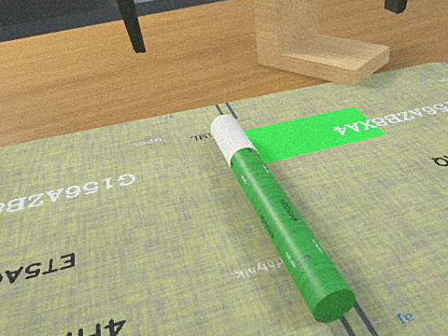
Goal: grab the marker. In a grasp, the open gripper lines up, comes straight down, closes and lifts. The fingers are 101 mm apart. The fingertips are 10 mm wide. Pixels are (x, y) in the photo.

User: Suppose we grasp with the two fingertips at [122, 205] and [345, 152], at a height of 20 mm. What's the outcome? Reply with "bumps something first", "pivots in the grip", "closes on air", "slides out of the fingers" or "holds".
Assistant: closes on air
